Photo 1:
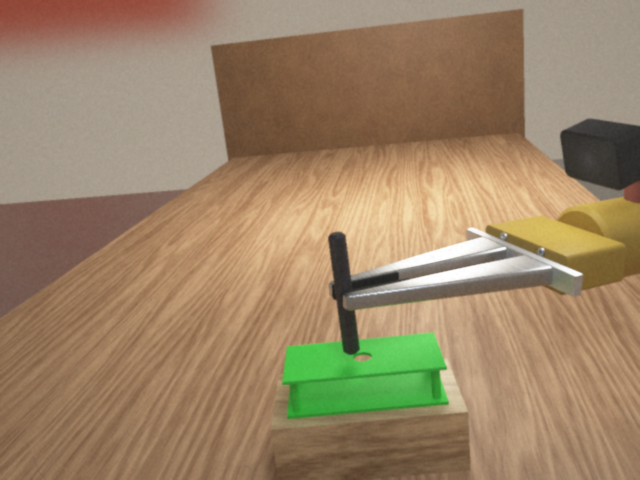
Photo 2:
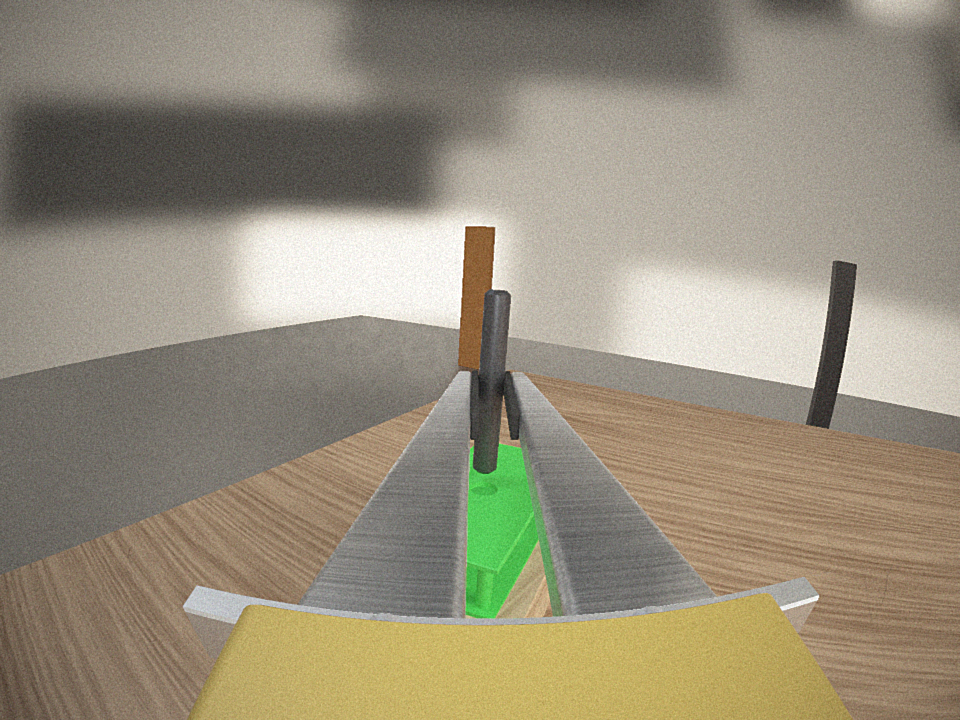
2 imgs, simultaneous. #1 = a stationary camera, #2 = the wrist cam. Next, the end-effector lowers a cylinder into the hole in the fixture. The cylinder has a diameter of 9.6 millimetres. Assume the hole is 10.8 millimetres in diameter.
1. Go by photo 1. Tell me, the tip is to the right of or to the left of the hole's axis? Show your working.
Tip at [351, 352], hole at [362, 356]
Gap along the axis ≈ 4.7 mm
Pushed straight in, it lands at [352, 359]
Its miss has a component of 10.2 px to the left
Scale that way ≈ 1.77 px/mm
Offset = 10.2 / 1.77 = 5.8 mm
So: left
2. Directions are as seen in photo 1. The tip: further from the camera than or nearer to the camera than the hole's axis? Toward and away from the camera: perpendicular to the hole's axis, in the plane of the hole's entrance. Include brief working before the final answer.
Photo 1: tip at [351, 352], hole at [362, 356]
Photo 2: tip at [484, 470], hole at [483, 488]
Let g be the gap along the axis, d the offset away from photo 1's camera, and s the offset to the right in photo 1
s ≈ -5.8 mm
In photo 1 it looks 3.0 mm out along the axis: 0.88 g + 0.47 d = 3.0
In photo 2 it looks -0.4 mm across the axis (right is positive): 0.94 d - 0.35 s = -0.4
Solving: g = 4.8 mm, d = -2.6 mm
So: nearer
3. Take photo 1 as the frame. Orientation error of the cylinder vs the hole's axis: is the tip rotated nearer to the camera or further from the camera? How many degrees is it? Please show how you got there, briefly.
If it were straight, the cylinder would be seen about 63° from end-on
It's seen about 63° from end-on
Its upper end leans 63 - 63 = 0°
So: 0°
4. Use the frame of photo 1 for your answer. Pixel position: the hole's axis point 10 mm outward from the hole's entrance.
[360, 340]
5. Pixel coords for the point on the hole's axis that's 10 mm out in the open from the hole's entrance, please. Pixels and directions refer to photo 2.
[485, 465]
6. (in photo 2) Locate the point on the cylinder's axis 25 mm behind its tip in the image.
[489, 410]
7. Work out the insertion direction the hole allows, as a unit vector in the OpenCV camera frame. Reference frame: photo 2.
[-0.06, 0.97, 0.23]
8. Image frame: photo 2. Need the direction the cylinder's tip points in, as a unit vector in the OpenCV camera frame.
[-0.07, 0.98, 0.21]
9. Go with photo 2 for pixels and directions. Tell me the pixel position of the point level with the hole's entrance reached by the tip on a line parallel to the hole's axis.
[483, 481]
